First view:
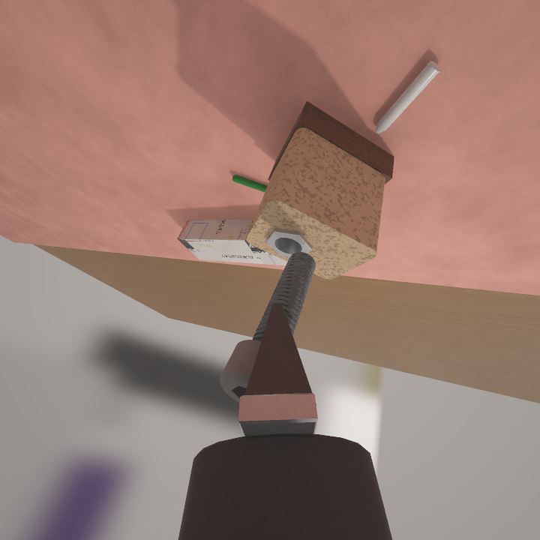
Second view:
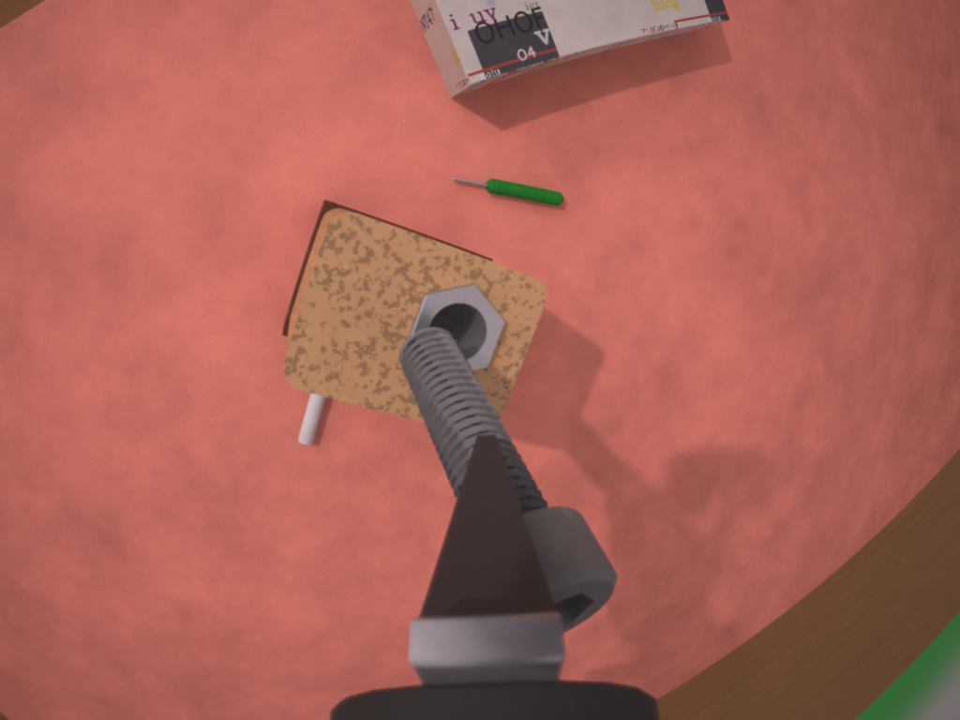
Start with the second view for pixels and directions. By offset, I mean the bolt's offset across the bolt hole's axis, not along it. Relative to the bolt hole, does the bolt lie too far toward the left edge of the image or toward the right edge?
It lies too far toward the left edge.

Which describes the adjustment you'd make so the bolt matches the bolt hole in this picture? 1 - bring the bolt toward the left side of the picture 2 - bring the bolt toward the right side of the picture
2

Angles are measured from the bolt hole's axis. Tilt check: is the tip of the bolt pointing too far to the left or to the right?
left

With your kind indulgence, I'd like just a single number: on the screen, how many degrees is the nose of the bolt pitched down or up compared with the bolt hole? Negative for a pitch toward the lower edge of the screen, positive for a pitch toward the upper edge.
+20°

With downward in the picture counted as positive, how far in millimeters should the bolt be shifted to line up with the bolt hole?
-2.2 mm
